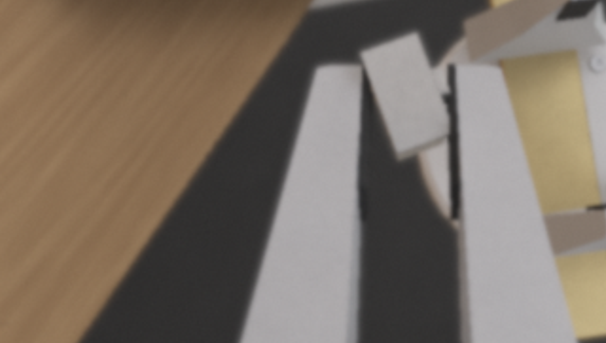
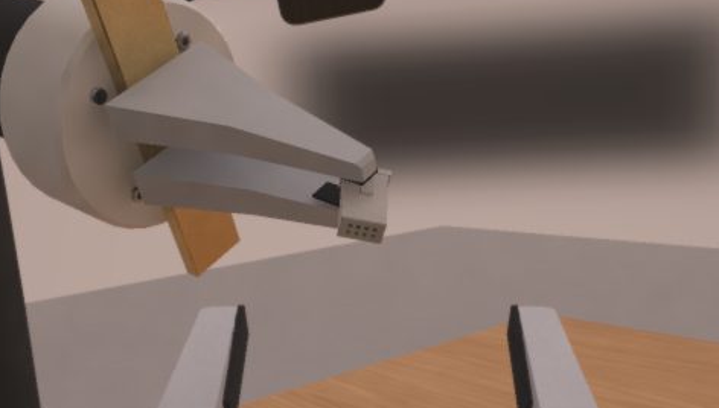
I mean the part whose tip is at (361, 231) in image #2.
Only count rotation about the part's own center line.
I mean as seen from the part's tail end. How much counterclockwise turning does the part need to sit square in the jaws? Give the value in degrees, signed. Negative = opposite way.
-20

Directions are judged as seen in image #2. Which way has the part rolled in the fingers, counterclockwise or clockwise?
Clockwise

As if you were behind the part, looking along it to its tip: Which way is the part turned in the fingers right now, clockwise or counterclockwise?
Counterclockwise
